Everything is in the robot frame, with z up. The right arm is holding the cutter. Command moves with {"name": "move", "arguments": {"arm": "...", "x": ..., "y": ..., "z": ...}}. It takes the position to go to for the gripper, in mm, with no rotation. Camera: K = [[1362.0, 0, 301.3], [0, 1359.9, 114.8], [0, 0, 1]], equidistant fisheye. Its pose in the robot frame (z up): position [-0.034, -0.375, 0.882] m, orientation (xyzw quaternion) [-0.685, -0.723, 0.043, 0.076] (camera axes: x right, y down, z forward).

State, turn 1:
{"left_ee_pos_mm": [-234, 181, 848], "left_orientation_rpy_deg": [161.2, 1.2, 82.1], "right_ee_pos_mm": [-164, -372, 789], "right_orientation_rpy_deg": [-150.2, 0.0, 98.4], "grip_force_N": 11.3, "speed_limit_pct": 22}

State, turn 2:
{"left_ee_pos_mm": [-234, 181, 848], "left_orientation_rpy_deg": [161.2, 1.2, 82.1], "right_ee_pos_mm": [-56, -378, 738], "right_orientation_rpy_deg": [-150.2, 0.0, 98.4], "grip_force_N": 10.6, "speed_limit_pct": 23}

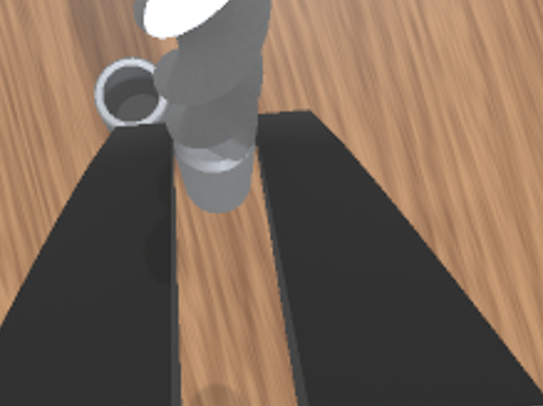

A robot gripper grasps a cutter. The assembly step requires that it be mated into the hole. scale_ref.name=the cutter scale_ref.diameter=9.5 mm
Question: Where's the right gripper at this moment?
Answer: [-56, -378, 738]
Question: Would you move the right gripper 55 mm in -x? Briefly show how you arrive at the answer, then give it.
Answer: Now at [-56, -378, 738]
Move by [-55, 0, 0]
x: -56 - 55 = -111
y: -378 + 0 = -378
z: 738 + 0 = 738
So: {"name": "move", "arguments": {"arm": "right", "x": -111, "y": -378, "z": 738}}
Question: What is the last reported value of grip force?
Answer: 10.6 N
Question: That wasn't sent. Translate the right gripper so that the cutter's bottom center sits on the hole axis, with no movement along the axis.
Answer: {"name": "move", "arguments": {"arm": "right", "x": -73, "y": -394, "z": 738}}
